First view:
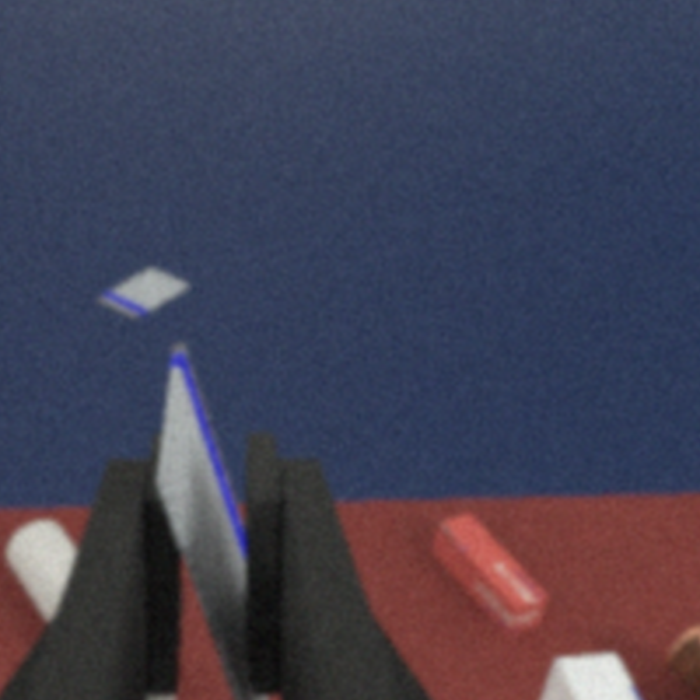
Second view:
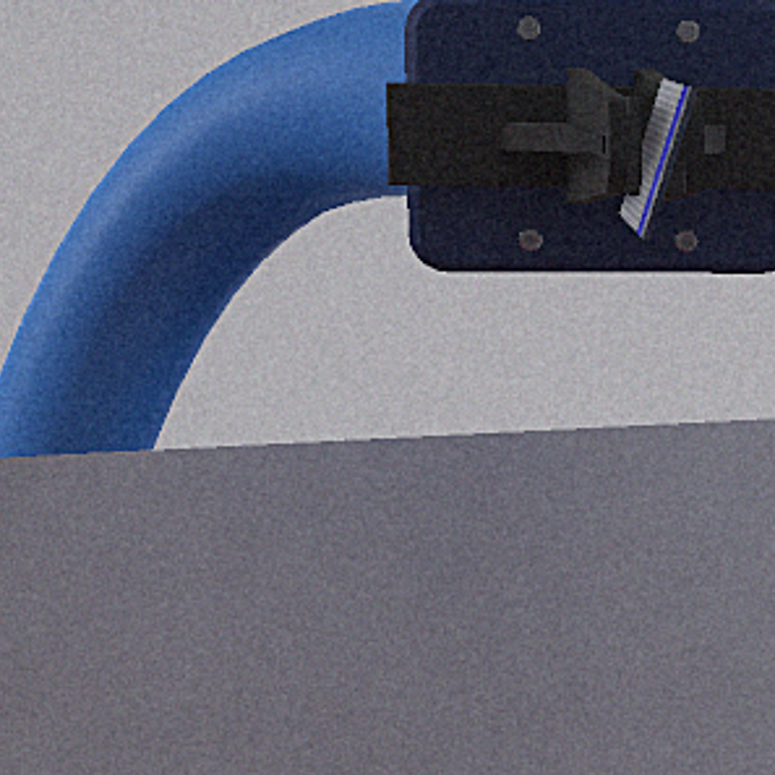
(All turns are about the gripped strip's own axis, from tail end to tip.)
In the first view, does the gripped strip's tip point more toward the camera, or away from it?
Away
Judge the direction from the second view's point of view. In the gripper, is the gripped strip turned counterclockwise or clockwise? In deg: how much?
Clockwise, 18 deg
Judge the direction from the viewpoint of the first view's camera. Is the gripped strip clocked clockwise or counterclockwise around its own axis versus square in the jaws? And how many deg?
Counterclockwise, 18 deg
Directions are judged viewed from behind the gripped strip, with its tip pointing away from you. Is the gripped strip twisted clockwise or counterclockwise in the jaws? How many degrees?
Counterclockwise, 18 deg
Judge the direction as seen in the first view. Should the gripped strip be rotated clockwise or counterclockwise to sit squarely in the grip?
Clockwise
